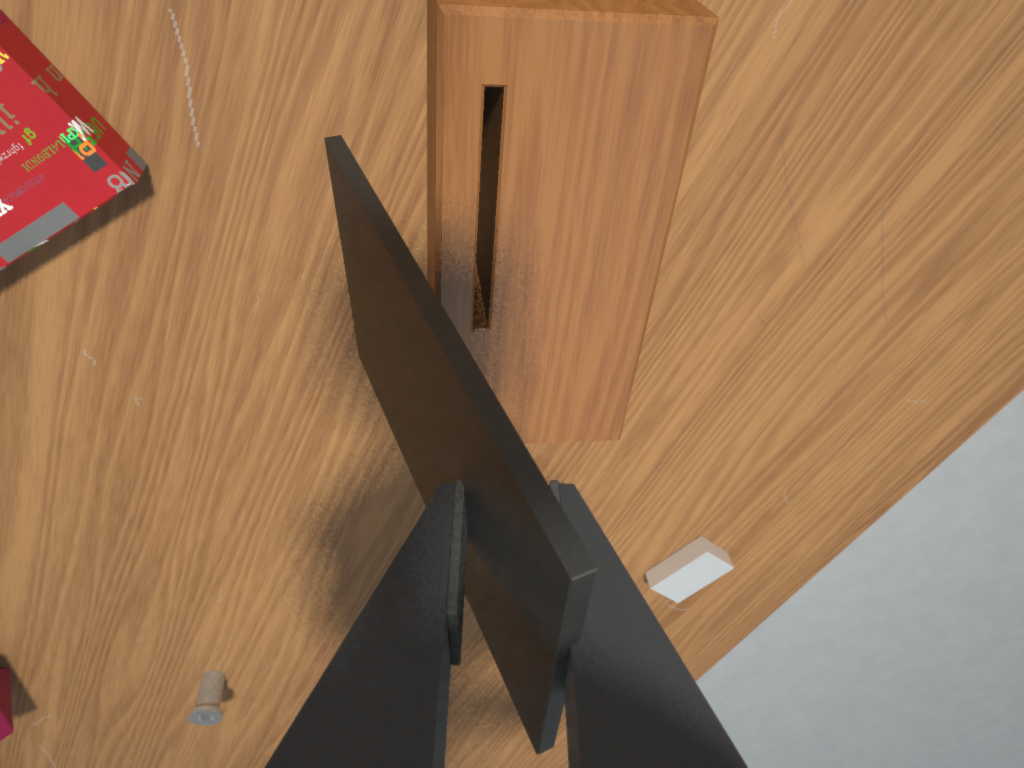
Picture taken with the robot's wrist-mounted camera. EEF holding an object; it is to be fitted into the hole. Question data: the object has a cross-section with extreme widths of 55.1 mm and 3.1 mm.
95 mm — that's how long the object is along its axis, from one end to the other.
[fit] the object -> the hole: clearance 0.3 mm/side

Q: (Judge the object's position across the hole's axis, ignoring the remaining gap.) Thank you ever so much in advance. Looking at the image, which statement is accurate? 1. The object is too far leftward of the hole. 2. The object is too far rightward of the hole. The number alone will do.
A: 1
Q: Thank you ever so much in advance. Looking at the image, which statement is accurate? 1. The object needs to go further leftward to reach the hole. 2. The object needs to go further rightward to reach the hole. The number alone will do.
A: 2
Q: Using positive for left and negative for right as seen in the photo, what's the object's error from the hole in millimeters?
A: +29 mm
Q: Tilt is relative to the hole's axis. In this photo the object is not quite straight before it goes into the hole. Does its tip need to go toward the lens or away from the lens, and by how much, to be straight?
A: Away from the lens, 6.5°
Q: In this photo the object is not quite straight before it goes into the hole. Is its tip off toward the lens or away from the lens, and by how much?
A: Toward the lens, 6.5°
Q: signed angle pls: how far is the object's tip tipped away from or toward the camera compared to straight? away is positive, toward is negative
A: -6.5°
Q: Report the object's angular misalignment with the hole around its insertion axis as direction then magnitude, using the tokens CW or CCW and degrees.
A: CCW 3.9
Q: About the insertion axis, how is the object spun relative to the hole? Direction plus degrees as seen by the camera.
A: CCW 3.9°
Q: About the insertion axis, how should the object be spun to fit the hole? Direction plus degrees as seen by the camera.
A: CW 3.9°
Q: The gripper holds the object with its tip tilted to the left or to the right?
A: The tip is tilted to the left.
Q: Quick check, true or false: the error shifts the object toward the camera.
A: False
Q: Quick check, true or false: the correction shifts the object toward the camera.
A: True
